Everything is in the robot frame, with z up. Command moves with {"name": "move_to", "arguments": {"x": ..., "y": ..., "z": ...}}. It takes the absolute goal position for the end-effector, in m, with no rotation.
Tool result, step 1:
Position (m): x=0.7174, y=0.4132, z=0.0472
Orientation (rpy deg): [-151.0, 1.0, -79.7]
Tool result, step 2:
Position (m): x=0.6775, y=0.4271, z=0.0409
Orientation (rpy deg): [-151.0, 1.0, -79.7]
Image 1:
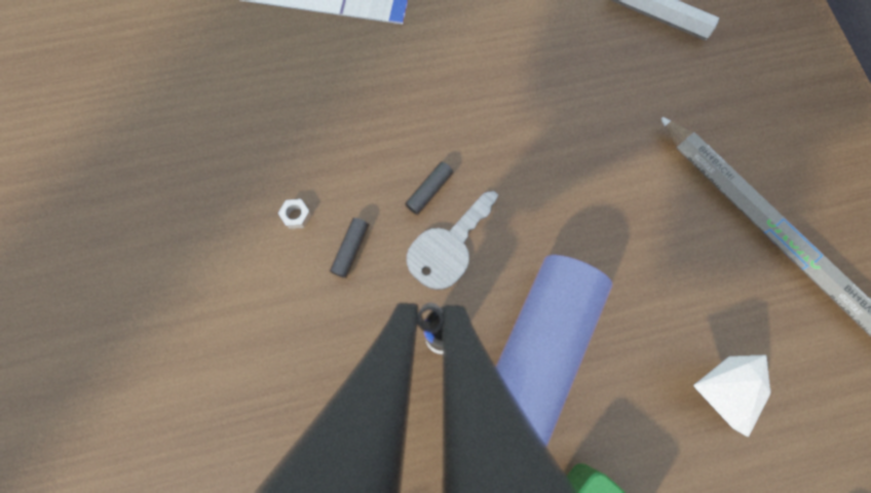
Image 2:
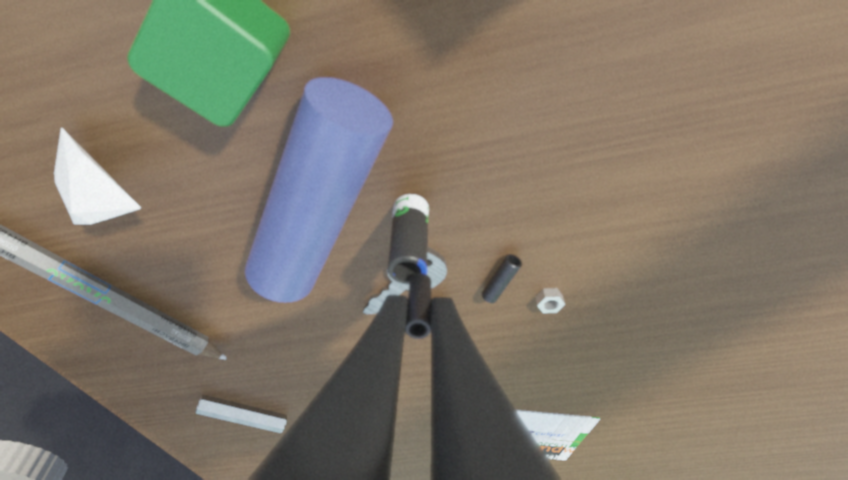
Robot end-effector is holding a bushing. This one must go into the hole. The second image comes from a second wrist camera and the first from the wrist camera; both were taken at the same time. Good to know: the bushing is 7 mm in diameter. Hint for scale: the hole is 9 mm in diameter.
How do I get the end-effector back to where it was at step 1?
{"name": "move_to", "arguments": {"x": 0.7174, "y": 0.4132, "z": 0.0472}}
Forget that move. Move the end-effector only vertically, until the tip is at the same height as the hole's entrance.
{"name": "move_to", "arguments": {"x": 0.6775, "y": 0.4271, "z": 0.0400}}
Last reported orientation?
[-151.0, 1.0, -79.7]
